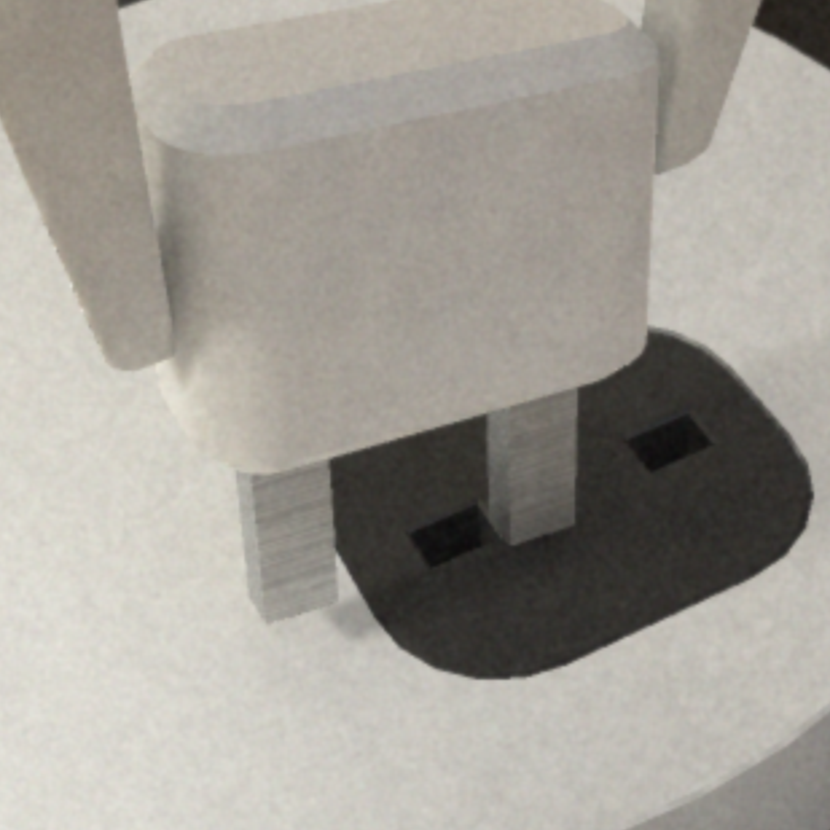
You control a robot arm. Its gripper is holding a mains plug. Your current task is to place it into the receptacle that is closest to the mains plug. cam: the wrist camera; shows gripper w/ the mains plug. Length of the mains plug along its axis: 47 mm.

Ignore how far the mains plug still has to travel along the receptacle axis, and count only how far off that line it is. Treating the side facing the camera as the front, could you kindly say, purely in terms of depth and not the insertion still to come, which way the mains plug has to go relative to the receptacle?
Toward the back
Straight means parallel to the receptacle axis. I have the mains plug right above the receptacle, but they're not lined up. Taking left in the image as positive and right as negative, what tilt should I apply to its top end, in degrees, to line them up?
3°
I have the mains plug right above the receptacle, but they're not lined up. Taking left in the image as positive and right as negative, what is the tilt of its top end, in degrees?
-3°
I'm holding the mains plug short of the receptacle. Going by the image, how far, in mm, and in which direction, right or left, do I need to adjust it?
13.3 mm, right
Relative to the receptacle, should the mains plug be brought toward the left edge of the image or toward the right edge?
It should be brought toward the right edge.
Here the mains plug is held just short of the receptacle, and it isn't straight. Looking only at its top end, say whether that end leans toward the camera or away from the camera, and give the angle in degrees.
Away from the camera, 14°
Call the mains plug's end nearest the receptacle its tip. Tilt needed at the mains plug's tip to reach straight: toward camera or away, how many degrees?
Away, 14°
